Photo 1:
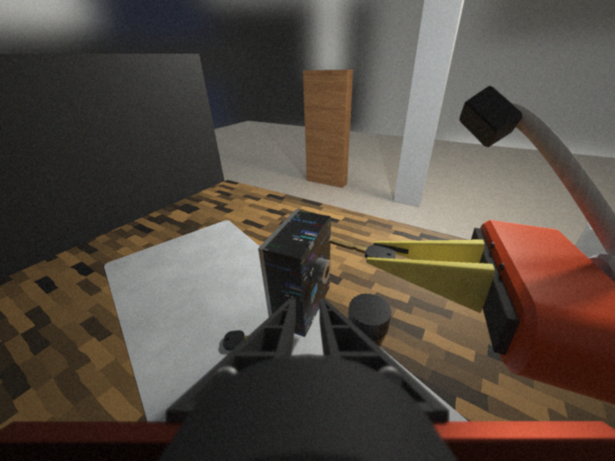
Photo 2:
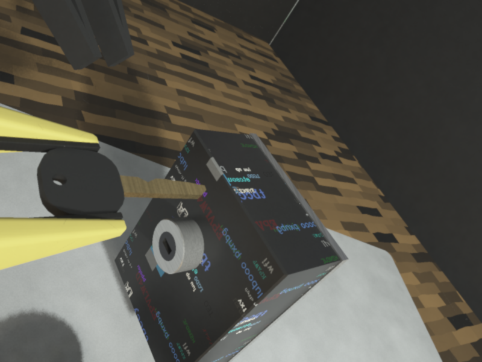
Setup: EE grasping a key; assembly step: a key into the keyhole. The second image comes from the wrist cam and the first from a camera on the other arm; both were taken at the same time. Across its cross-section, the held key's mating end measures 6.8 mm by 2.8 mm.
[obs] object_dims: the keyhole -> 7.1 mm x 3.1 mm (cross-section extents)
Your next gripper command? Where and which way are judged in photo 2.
Tilt the key's tail end 4 deg down in the image and 3 deg towards the camera, pivoting on its tip. Turn it 9 deg counterclockwise, as seen from its tail end. Move the key 21.3 mm down in the image and 30.2 mm away from the camera. Then guide it straight in.
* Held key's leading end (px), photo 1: (329, 241)
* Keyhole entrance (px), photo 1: (327, 272)
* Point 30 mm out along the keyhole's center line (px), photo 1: (357, 279)
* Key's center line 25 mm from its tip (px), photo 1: (356, 248)
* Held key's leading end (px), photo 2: (203, 189)
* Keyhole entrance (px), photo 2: (167, 246)
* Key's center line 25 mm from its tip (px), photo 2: (143, 186)
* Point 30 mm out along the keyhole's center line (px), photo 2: (100, 255)
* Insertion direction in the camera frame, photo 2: [0.70, -0.01, 0.71]
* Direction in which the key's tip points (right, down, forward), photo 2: [0.74, 0.05, 0.67]
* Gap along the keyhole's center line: 2.3 mm
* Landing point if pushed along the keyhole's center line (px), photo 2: (208, 189)
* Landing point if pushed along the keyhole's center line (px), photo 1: (327, 240)
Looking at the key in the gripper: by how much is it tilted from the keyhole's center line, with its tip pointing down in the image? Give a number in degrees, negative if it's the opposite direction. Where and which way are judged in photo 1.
-3
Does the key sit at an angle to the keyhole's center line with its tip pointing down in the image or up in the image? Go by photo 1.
Up
